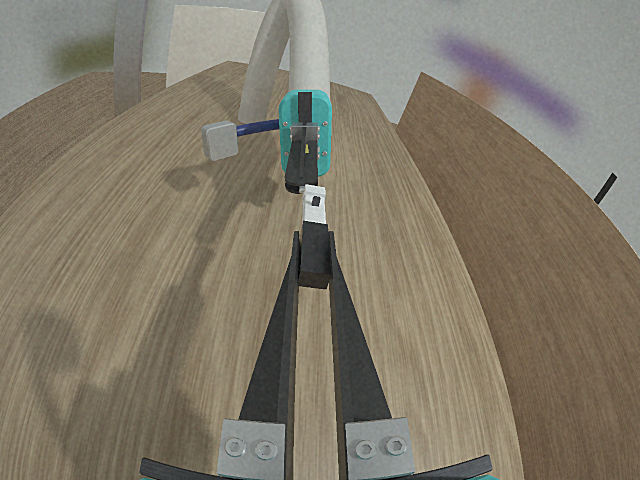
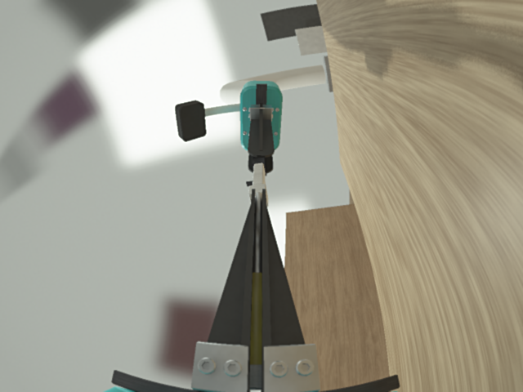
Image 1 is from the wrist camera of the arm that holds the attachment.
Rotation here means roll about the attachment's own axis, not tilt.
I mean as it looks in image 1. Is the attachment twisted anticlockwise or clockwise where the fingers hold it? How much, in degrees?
clockwise, 10.9 deg

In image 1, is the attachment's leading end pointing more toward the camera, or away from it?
away

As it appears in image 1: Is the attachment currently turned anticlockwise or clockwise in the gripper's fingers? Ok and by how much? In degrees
clockwise, 10.9 deg

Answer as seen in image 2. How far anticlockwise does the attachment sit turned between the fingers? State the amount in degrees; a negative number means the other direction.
10.9
